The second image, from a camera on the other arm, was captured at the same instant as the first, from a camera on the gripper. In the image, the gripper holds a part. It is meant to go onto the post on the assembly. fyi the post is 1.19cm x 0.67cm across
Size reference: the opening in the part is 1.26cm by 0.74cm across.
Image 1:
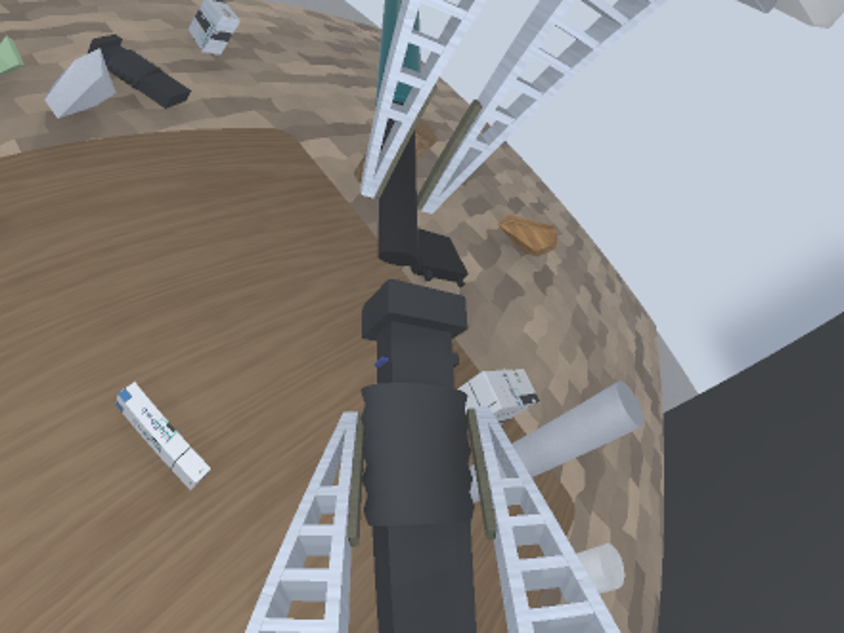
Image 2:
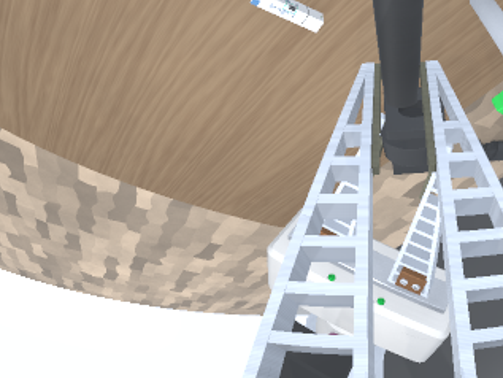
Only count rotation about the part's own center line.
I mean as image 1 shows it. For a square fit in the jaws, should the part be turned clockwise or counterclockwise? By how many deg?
Counterclockwise, 29°
